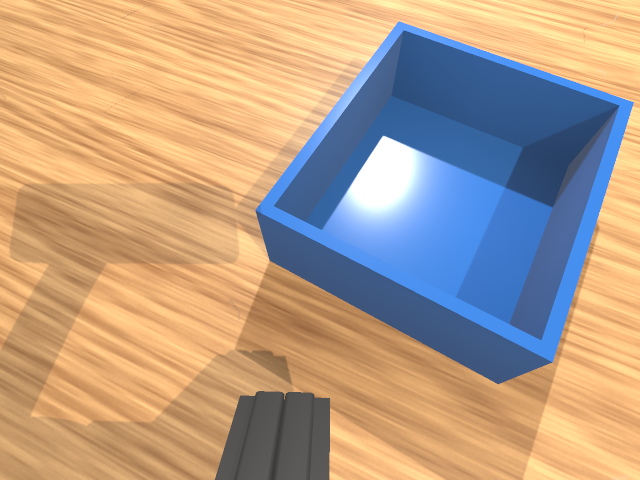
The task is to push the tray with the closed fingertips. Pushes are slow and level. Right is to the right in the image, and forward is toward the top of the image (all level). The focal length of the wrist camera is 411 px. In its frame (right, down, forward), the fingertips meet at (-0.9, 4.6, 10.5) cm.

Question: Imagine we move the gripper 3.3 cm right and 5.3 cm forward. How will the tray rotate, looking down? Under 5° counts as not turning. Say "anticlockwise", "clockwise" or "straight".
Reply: straight
